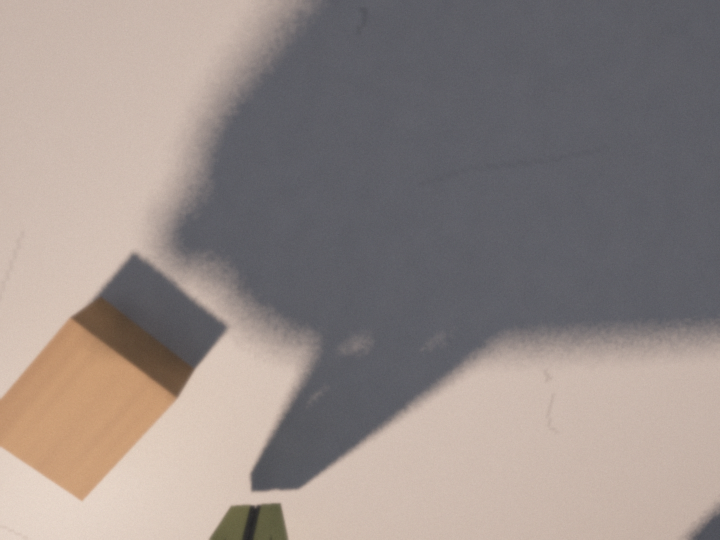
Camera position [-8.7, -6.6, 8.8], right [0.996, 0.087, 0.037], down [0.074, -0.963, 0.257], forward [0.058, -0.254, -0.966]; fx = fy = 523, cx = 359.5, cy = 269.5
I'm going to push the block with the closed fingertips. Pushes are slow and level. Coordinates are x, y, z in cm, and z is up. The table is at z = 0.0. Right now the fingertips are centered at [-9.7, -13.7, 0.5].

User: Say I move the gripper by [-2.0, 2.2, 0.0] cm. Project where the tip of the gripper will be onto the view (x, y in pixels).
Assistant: [145, 401]

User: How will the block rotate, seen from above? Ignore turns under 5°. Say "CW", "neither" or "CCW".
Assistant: CCW
